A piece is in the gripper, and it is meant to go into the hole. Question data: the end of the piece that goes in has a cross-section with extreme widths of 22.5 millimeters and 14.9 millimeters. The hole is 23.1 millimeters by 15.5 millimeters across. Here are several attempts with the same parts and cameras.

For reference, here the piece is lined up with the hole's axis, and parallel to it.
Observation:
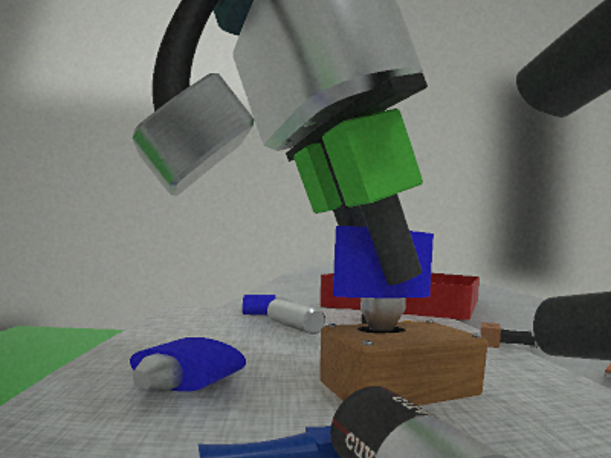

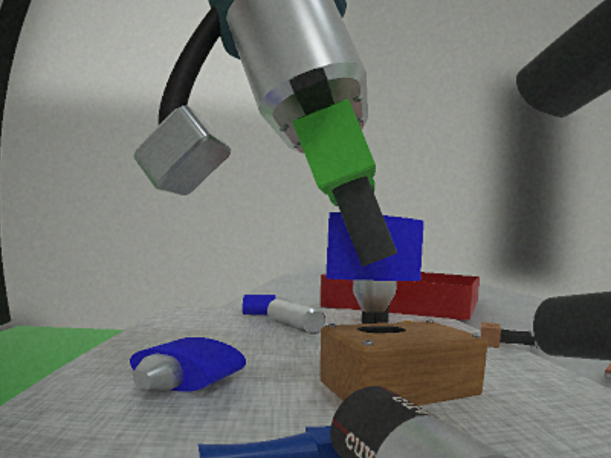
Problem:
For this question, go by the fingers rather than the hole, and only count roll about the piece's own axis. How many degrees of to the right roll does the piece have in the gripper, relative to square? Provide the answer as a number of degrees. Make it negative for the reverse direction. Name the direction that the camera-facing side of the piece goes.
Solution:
25

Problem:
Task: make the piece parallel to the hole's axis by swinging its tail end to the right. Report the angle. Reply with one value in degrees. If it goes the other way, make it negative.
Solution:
0

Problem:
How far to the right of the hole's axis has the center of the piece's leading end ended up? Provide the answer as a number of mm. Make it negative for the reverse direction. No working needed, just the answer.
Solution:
-4.6
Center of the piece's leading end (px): [373, 311]
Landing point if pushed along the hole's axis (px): [372, 325]
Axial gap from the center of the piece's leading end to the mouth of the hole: 7.3 mm

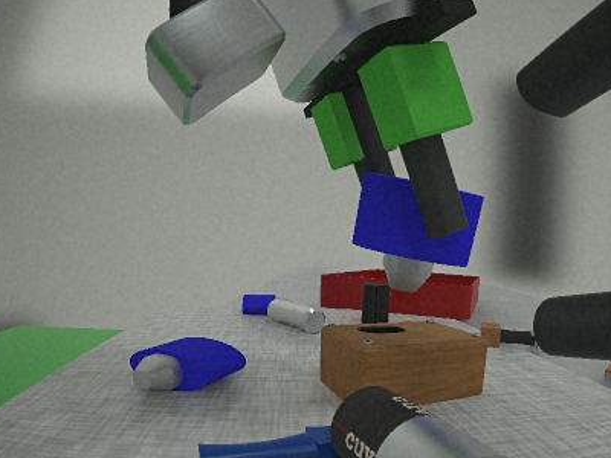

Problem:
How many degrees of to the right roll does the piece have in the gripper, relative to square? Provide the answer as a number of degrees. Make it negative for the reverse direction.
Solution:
-30

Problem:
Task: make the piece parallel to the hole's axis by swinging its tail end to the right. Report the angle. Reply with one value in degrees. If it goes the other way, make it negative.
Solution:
-8

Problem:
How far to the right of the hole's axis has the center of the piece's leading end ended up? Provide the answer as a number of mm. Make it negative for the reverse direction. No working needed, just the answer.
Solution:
8.8
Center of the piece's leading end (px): [402, 288]
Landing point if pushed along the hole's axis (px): [400, 335]
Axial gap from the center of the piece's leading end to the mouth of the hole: 21.7 mm

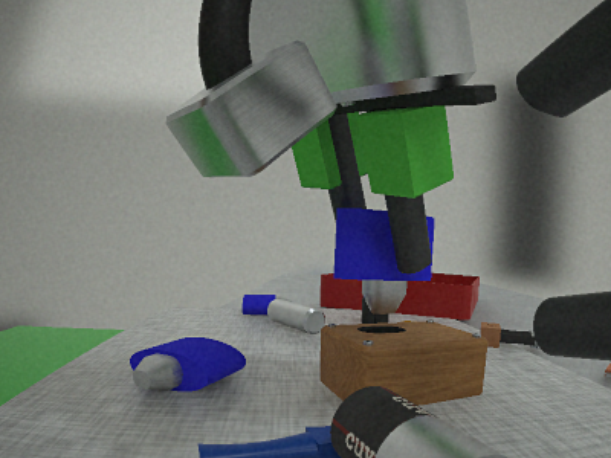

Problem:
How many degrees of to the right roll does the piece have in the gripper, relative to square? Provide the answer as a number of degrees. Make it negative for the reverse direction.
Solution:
-19

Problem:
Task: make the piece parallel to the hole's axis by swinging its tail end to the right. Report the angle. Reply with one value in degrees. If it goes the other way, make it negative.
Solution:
0

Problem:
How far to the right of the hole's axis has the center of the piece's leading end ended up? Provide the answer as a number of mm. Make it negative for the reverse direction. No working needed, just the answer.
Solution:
0.1
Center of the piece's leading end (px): [383, 312]
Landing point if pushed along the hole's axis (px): [382, 329]
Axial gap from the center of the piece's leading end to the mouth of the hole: 8.2 mm

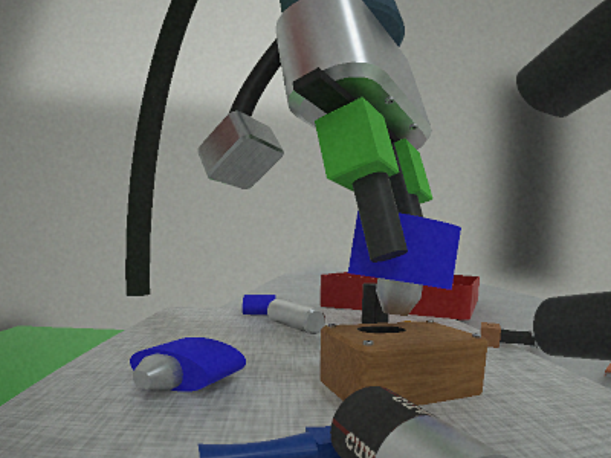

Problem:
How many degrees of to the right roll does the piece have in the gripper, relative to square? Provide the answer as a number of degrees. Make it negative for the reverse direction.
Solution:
30

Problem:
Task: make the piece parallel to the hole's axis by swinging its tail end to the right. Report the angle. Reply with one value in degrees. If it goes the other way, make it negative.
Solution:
-6

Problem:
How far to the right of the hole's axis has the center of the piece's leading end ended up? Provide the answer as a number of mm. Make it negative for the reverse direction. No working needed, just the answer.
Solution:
6.1
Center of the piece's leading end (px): [395, 314]
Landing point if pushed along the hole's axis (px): [394, 328]
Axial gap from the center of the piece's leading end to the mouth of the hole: 7.4 mm

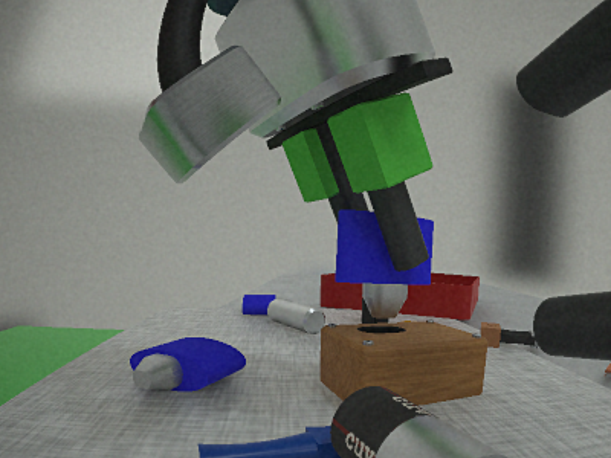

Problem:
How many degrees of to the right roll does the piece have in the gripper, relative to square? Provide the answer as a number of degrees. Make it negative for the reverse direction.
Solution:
-5

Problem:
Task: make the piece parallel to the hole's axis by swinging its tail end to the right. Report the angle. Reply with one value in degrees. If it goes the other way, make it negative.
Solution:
0

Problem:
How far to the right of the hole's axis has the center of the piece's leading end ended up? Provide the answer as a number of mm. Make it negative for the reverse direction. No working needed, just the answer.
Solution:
0.6
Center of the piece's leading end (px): [383, 317]
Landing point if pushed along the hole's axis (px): [383, 330]
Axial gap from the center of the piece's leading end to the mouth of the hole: 6.7 mm

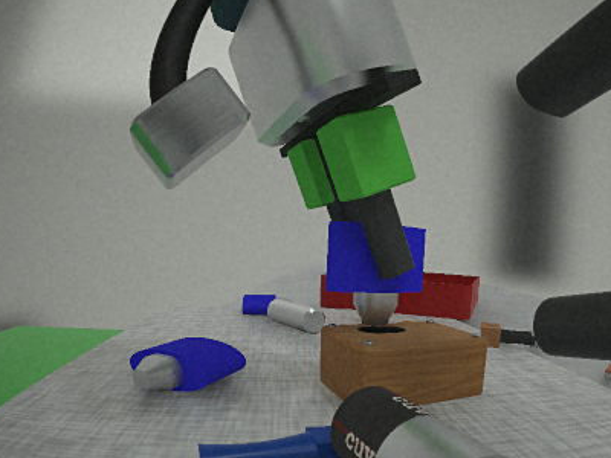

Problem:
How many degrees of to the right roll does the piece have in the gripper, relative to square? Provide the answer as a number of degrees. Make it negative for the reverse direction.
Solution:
0

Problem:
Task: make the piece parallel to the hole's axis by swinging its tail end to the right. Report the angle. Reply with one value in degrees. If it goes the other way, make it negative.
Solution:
0

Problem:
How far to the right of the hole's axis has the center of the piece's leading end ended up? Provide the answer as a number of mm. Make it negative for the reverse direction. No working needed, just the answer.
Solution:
-3.6
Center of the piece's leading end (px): [374, 323]
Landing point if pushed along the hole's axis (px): [374, 328]
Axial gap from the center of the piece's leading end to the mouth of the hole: 2.3 mm

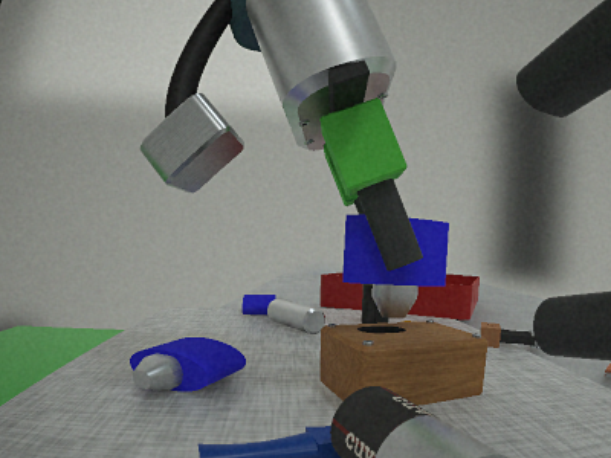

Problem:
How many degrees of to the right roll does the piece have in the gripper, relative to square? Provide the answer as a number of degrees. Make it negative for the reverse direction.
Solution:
9

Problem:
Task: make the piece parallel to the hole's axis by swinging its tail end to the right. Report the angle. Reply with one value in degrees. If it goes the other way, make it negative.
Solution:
0

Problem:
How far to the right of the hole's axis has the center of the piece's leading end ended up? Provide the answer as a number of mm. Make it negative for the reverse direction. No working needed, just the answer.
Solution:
5.4
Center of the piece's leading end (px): [393, 316]
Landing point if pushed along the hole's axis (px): [392, 328]
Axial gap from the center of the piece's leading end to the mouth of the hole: 6.1 mm
